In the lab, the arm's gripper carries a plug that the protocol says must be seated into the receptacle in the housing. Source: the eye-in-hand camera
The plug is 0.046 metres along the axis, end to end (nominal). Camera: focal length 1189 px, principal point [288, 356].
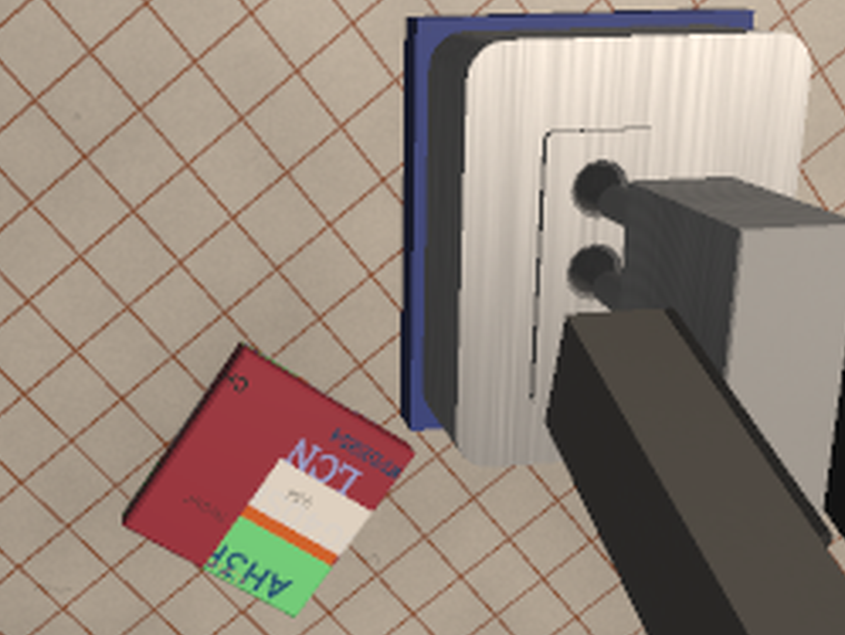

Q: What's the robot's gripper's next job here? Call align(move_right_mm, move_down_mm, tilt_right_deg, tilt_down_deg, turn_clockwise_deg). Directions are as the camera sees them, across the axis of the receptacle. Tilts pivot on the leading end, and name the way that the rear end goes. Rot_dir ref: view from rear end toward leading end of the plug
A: align(0.0, -0.8, 0, 0, 0)
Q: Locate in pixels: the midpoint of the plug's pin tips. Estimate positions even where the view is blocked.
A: [608, 287]
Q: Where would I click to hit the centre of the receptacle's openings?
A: [594, 272]
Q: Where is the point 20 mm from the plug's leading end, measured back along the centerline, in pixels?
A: [672, 329]
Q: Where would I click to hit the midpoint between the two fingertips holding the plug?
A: [712, 358]
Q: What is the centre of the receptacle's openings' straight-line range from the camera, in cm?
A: 17.7 cm
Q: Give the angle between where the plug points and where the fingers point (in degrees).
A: 18.1
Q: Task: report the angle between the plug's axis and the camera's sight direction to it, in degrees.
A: 27.7
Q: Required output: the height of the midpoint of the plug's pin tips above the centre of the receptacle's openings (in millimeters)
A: 5
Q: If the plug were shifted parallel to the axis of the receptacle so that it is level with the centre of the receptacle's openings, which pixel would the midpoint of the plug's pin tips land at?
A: [593, 277]
